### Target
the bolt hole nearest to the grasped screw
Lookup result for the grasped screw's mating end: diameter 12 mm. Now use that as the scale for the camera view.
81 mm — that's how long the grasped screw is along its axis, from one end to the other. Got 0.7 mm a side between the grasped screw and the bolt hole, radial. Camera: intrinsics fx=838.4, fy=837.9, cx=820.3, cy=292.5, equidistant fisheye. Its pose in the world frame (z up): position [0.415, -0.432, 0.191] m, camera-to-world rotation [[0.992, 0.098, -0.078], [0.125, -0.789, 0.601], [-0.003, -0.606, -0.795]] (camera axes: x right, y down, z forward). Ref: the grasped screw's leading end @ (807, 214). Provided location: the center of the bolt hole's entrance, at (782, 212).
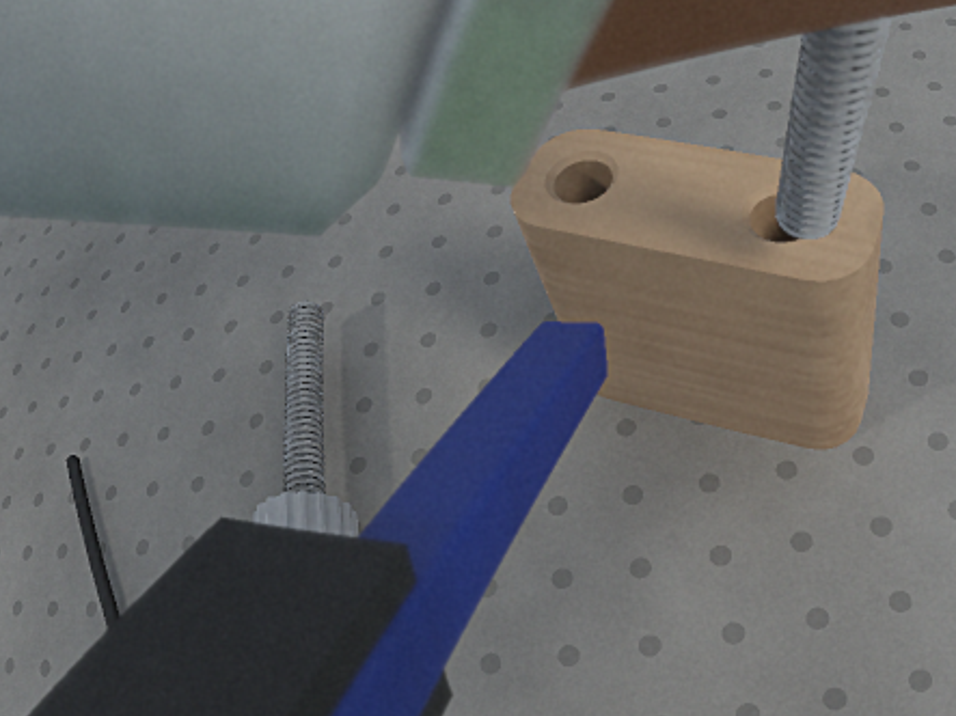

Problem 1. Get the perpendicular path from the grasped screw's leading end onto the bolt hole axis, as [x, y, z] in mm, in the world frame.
[-6.9, 11.9, 0.0]
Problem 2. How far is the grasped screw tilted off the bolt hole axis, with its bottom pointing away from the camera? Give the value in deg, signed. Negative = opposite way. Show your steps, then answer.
Bottom at (807, 214)
30 mm back along its center line: (830, 101)
If it were straight, that would be at (804, 84)
The difference has a component of 15.5 px nearer to the camera
At about 4.06 px/mm, that's 15.5 / 4.06 = 3.8 mm
Its top leans asin(3.8 / 30) = 7° that way, so its bottom points further from the camera
Answer: 7
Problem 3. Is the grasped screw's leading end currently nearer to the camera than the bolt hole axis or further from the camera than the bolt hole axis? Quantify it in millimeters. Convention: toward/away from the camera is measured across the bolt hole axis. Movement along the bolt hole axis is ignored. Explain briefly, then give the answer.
Bottom at (807, 214), bolt hole at (782, 212)
Gap along the axis ≈ 13.1 mm
Pushed straight in, it lands at (808, 260)
Its miss has a component of 49.1 px nearer to the camera
Scale that way ≈ 3.8 px/mm
Offset = 49.1 / 3.8 = 12.9 mm
Answer: nearer, 12.9 mm
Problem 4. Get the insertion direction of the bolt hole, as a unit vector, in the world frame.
[0.00, 0.00, -1.00]
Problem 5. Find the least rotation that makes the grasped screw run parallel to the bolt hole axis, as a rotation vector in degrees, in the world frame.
[-6, -9, 0]
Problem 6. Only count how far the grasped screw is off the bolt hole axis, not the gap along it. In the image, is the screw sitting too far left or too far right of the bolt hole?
Right
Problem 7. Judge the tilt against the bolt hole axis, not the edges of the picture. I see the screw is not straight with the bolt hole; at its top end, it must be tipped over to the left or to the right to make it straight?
It must be tipped to the left.
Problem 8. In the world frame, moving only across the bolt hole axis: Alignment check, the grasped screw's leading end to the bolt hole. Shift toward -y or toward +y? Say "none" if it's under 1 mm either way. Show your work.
Move to the right ≈ -4.8 mm, along [0.98, 0.17, 0.00]
Move further from the camera ≈ 12.9 mm, along [-0.17, 0.98, 0.00]
y: -4.8 × 0.17 + 12.9 × 0.98 = 11.8 mm
Answer: +y
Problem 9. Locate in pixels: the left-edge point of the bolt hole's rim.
(749, 213)
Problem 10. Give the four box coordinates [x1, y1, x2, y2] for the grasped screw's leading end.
[775, 189, 838, 240]
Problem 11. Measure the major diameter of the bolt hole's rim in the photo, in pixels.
66 px
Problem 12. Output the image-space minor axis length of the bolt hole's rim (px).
48 px
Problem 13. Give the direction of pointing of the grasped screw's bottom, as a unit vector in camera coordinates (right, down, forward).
[-0.13, 0.50, 0.86]
